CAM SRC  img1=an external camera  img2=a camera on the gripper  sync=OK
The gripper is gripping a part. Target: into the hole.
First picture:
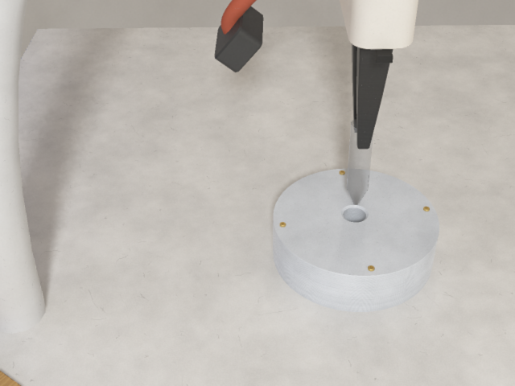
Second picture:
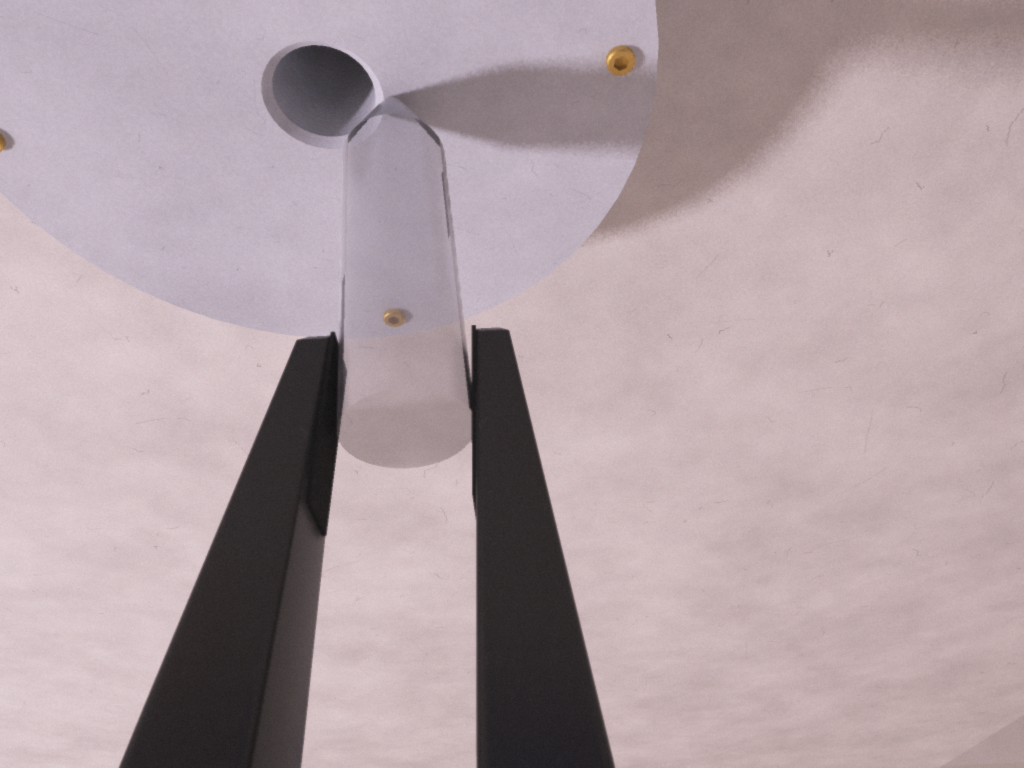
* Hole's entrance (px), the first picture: (354, 213)
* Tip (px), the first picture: (356, 203)
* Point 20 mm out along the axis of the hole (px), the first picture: (356, 196)
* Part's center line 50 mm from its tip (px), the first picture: (359, 157)
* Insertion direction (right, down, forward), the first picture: [0.01, 0.78, 0.62]
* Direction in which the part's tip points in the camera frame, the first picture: [0.01, 0.84, 0.55]
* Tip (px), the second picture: (391, 107)
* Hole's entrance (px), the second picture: (323, 98)
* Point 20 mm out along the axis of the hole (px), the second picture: (311, 156)
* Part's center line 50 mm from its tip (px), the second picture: (399, 271)
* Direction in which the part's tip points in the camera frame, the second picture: [-0.13, -0.77, 0.63]
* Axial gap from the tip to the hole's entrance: 0 mm
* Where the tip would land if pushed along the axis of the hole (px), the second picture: (391, 106)
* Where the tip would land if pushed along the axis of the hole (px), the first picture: (356, 203)

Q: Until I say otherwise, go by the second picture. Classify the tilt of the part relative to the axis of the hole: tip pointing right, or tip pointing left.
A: Left

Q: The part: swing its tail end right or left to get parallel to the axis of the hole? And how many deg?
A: Left, 5 degrees
